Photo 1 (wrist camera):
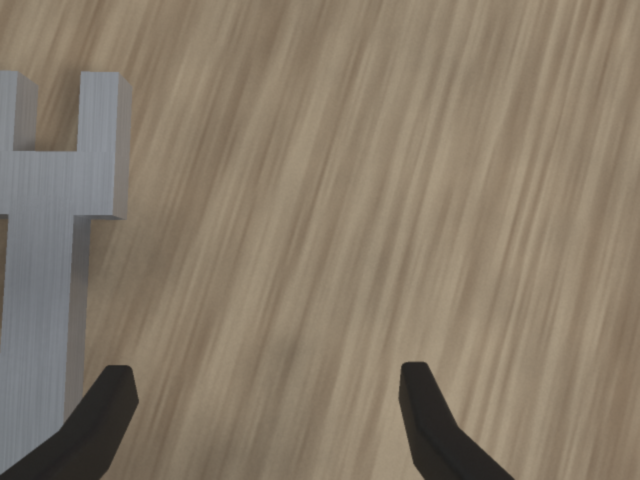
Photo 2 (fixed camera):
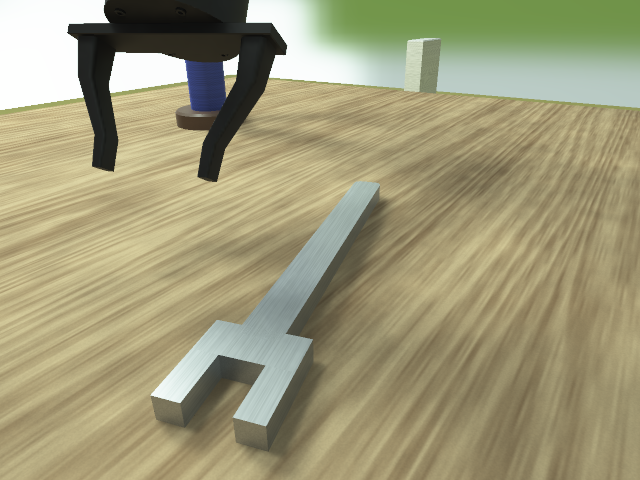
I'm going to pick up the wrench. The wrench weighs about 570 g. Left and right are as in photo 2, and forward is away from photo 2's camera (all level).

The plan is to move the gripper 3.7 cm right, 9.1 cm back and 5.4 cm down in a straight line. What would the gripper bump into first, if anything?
The wrench
